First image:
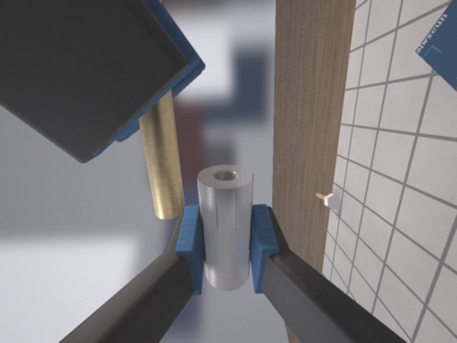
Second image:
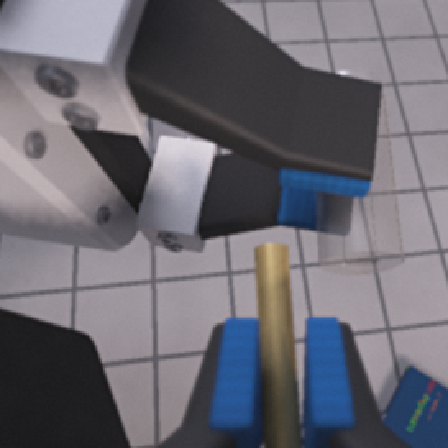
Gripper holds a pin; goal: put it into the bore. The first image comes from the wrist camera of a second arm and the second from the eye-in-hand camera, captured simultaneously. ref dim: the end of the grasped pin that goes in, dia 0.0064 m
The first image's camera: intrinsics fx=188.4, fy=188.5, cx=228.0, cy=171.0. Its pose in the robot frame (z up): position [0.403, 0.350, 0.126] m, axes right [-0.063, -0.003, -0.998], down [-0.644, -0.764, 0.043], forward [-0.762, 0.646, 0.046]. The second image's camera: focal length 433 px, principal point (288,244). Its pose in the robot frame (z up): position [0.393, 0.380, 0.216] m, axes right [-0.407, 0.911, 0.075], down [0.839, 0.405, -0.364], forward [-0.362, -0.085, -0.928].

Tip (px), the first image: (170,210)
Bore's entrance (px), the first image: (225,175)
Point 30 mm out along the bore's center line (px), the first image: (223,69)
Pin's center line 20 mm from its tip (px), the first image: (157,119)
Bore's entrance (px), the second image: (361,263)
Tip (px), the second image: (271,248)
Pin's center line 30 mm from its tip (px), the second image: (281,423)
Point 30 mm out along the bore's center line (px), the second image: (374,414)
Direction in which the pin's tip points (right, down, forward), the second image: [-0.07, -0.95, 0.32]
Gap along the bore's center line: 0 mm
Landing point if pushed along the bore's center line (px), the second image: (271,246)
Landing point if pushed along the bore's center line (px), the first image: (170,211)
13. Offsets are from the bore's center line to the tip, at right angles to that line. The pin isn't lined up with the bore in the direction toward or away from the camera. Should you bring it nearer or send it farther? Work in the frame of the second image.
Farther
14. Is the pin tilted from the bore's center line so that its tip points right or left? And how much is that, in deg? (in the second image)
Left, 2 deg
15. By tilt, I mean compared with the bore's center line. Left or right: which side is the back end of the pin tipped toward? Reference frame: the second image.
Right
